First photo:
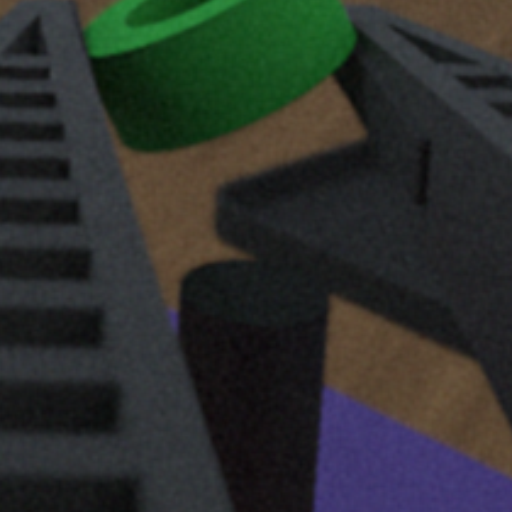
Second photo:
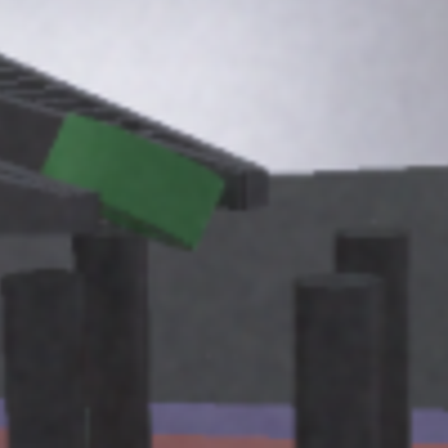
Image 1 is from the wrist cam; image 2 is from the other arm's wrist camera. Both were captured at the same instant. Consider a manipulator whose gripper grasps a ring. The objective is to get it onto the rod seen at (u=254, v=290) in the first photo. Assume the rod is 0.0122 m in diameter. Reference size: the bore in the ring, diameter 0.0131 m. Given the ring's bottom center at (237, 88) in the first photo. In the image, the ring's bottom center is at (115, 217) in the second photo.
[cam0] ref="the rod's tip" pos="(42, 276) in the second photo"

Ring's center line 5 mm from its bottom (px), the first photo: (213, 40)
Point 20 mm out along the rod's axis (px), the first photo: (270, 56)
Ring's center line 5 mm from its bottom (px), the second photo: (130, 184)
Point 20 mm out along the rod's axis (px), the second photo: (37, 138)
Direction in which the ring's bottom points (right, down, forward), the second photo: [-0.40, 0.91, 0.03]
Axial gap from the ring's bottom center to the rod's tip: 10.6 mm
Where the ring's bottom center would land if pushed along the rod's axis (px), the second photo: (117, 294)
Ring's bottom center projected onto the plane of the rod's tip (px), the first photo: (230, 197)
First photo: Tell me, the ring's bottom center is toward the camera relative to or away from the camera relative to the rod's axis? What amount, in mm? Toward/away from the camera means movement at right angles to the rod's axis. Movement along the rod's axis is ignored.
19.1 mm away
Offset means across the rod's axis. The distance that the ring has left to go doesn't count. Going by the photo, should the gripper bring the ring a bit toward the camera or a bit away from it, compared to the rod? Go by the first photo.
A bit toward the camera, 19.1 mm.
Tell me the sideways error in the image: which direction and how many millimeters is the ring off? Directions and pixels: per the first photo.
Left, 2.5 mm
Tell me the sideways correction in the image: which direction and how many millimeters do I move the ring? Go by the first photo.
Right, 2.5 mm
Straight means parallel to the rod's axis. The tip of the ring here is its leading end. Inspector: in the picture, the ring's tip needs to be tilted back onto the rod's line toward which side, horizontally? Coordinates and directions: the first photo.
Left
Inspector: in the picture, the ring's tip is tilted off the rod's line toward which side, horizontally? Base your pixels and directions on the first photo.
Right
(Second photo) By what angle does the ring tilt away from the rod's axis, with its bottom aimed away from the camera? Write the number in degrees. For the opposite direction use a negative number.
-13
